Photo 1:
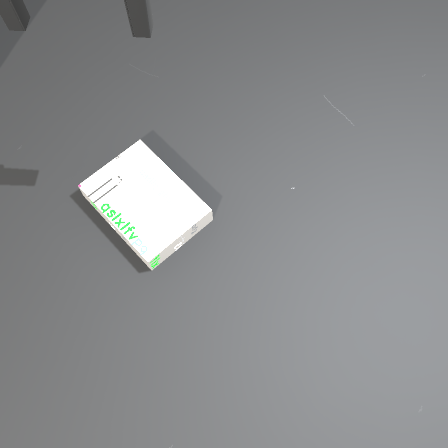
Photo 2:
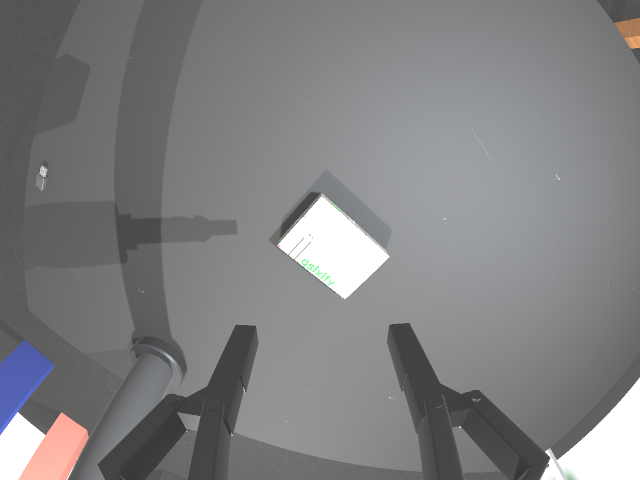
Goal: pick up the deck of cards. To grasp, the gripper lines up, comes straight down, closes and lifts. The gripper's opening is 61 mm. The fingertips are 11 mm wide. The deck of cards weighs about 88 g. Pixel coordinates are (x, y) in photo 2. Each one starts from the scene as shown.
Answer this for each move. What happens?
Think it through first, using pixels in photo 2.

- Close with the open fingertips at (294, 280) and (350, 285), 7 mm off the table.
Way in: a finger hits the deck of cards at (353, 286).
Answer: A finger hits the deck of cards on the way in.

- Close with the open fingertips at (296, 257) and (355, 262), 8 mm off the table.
Way in: a finger hits the deck of cards at (358, 261).
Answer: A finger hits the deck of cards on the way in.
